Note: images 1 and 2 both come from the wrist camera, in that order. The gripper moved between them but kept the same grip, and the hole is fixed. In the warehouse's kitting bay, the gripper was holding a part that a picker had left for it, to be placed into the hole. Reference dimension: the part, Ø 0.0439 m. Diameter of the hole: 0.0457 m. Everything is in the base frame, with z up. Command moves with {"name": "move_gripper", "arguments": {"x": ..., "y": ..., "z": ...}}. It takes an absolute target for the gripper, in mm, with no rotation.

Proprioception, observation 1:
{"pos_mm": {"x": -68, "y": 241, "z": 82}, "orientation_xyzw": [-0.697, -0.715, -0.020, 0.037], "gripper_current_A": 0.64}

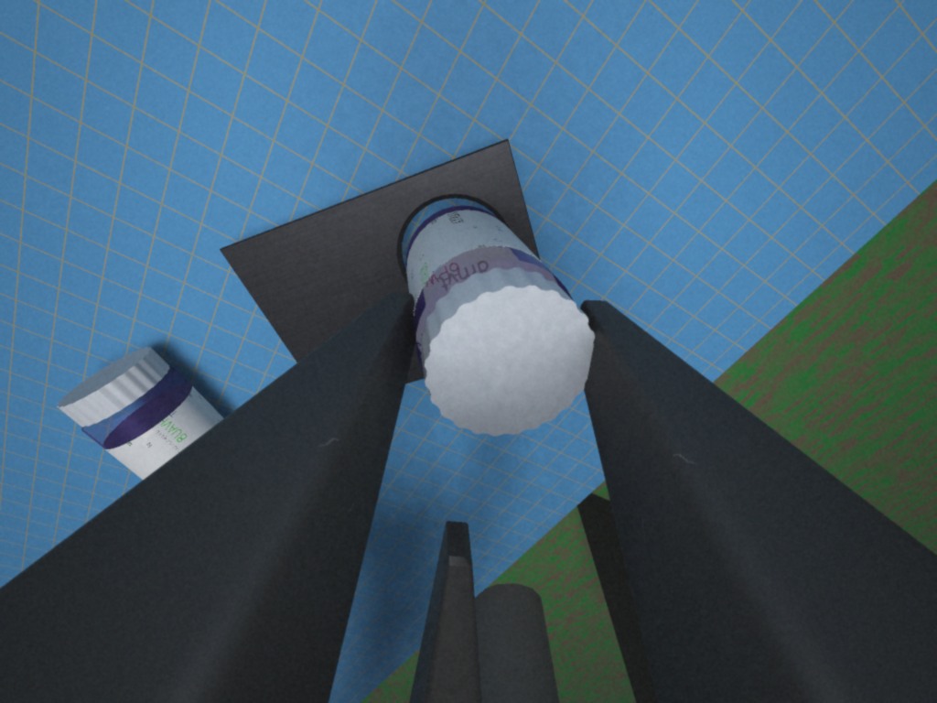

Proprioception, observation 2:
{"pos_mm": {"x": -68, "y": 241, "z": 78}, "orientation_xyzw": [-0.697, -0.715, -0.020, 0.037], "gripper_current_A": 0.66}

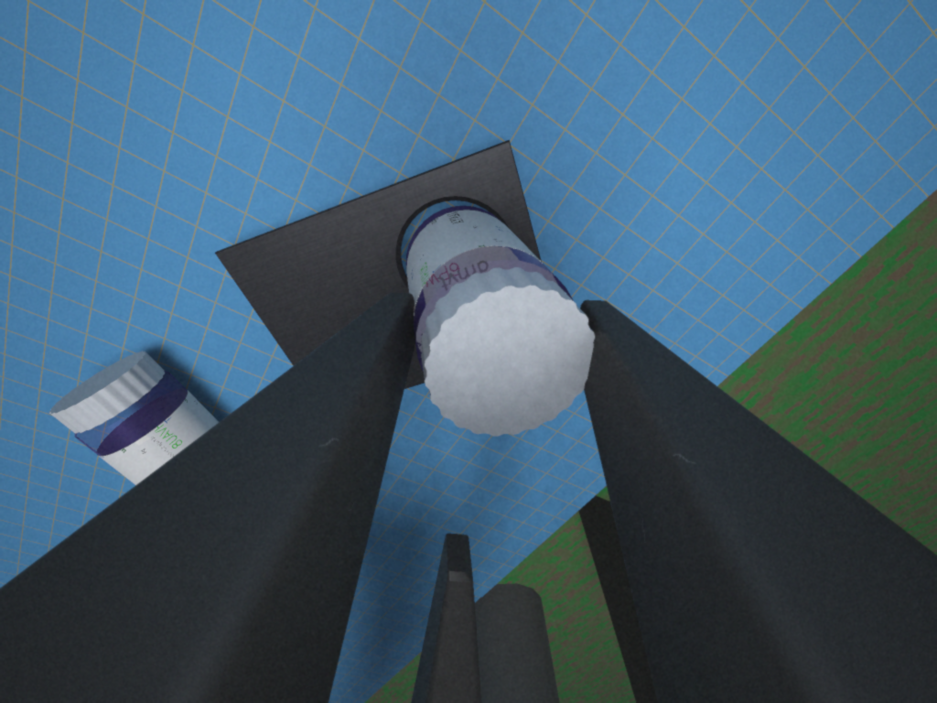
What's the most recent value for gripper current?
0.66 A
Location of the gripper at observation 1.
{"x": -68, "y": 241, "z": 82}
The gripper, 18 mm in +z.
{"name": "move_gripper", "arguments": {"x": -68, "y": 241, "z": 96}}
